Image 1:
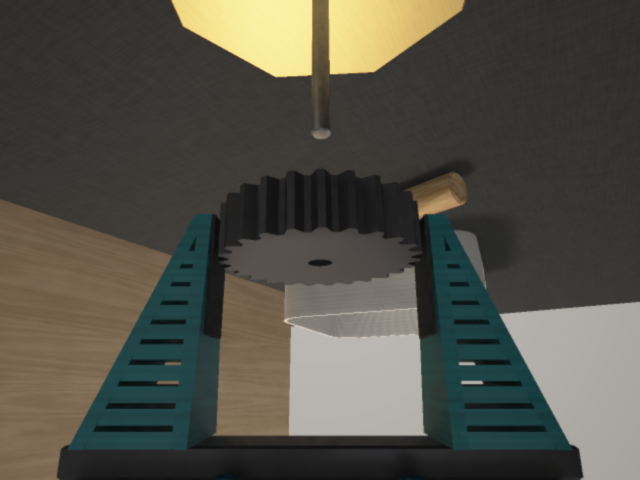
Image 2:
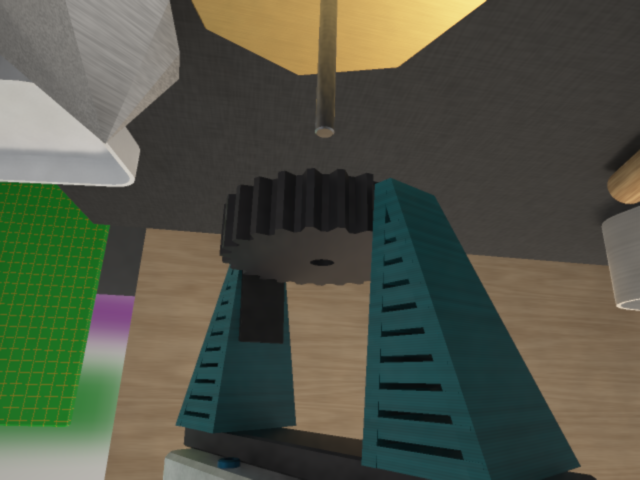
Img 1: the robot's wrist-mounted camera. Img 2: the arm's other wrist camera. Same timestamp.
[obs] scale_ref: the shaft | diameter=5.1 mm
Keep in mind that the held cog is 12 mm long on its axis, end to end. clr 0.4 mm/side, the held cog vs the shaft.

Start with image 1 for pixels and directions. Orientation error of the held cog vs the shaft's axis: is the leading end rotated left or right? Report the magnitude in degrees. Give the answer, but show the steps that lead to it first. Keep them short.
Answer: Leading end at (319, 215)
10 mm back along its center line: (319, 253)
If it were straight, that would be at (319, 253)
The difference has a component of 0.6 px right
At about 4.18 px/mm, that's 0.6 / 4.18 = 0.1 mm
Its back end leans asin(0.1 / 10) = 1° that way, so its leading end points left
Answer: Left, 1°
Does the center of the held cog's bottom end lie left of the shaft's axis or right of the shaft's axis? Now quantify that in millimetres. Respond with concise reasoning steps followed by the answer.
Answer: Leading end at (319, 215), shaft at (321, 134)
Gap along the axis ≈ 22.5 mm
Pushed straight on, it lands at (319, 136)
Its miss has a component of 1.9 px left
Scale that way ≈ 3.8 px/mm
Offset = 1.9 / 3.8 = 0.5 mm
Answer: Left, 0.5 mm
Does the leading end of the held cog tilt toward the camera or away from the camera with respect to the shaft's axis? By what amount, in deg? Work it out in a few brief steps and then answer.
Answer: If it were straight, the held cog would be seen about 67° from end-on
It's seen about 68° from end-on
Its back end leans 68 - 67 = 1° away from the camera, so its leading end points toward the camera
Answer: Toward, 1°
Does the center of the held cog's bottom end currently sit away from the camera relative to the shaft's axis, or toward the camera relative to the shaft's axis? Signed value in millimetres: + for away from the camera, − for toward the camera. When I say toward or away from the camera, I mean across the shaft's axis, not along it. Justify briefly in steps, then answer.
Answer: Image 1: leading end at (319, 215), shaft at (321, 134)
Image 2: leading end at (322, 214), shaft at (324, 133)
Let g be the gap along the axis, d the offset away from image 1's camera, and s the offset to the right in image 1
s ≈ -0.5 mm
In image 1 it looks 19.3 mm out along the axis: 0.84 g + 0.54 d = 19.3
In image 2 it looks 0.3 mm across the axis (right is positive): 0.77 d + 0.63 s = 0.3
Solving: g = 22.5 mm, d = 0.8 mm
Answer: 0.8
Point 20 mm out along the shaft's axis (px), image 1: (321, 204)
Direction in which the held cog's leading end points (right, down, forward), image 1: [-0.02, -0.94, 0.33]
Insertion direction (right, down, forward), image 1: [0.00, -0.94, 0.33]
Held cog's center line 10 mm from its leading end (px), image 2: (322, 253)
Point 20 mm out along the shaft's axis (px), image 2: (322, 203)
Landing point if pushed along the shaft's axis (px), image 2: (325, 135)
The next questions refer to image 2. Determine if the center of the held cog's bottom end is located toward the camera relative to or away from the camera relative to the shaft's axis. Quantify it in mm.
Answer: Away, 0.9 mm
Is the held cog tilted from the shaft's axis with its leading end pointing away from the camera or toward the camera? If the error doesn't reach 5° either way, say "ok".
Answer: ok
